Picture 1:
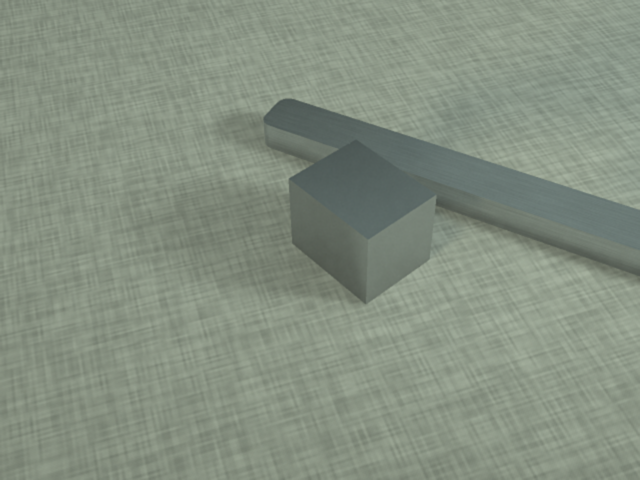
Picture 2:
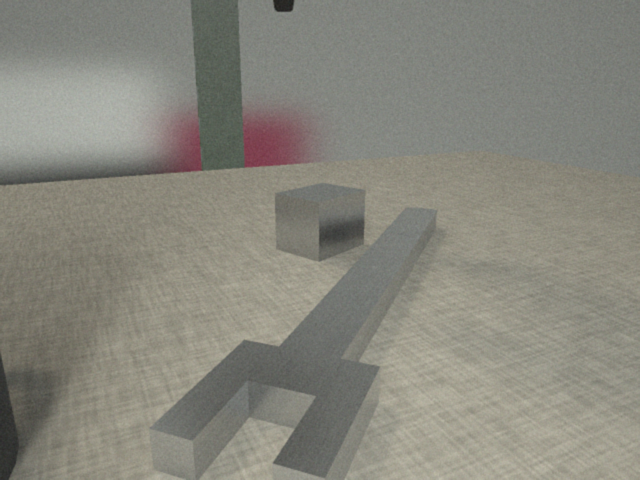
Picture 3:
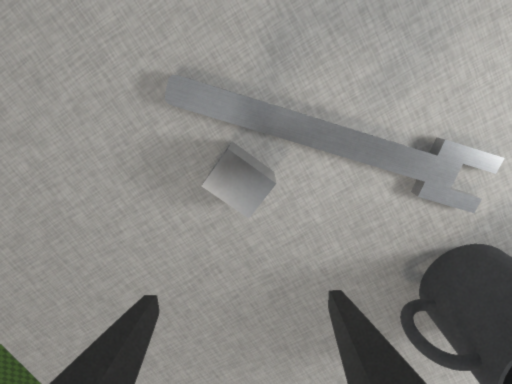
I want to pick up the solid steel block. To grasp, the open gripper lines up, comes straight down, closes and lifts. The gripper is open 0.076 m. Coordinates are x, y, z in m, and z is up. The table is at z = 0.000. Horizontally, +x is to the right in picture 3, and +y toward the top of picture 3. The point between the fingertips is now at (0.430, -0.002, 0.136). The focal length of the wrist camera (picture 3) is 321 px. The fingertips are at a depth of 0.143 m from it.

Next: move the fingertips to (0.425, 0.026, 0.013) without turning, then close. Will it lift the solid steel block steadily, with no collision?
Yes.
